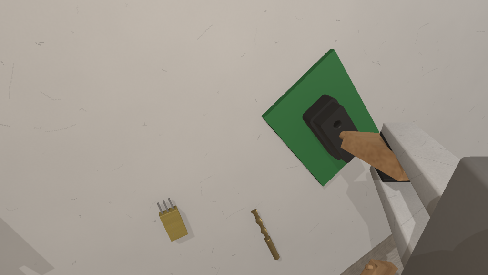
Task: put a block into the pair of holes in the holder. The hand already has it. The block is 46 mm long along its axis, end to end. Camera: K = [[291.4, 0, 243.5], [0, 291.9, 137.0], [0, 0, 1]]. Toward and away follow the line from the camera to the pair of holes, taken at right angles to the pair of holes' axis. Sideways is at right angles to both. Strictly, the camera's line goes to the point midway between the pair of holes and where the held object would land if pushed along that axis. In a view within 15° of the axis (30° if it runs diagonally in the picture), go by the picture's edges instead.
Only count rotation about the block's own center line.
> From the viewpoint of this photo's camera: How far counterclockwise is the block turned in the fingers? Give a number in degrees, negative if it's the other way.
-18

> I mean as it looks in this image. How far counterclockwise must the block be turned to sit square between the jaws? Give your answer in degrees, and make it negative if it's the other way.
+18

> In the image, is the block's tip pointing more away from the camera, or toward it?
away

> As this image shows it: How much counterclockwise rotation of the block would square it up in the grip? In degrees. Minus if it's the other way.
+18
